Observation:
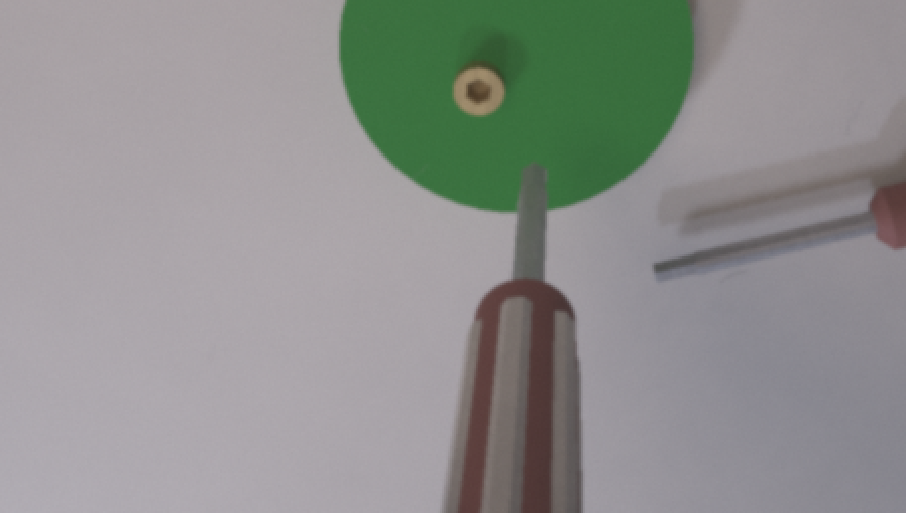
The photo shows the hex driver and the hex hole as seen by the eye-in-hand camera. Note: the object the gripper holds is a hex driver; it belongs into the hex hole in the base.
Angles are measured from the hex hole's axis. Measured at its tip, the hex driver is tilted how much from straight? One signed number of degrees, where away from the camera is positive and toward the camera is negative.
+1.6°

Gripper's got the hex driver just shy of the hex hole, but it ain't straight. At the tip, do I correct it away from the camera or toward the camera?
Toward

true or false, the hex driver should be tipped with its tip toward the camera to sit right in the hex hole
true

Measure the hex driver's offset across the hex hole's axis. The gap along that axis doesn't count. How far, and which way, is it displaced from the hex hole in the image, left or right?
12 mm right

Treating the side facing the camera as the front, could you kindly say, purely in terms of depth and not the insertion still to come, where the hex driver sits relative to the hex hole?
Behind it
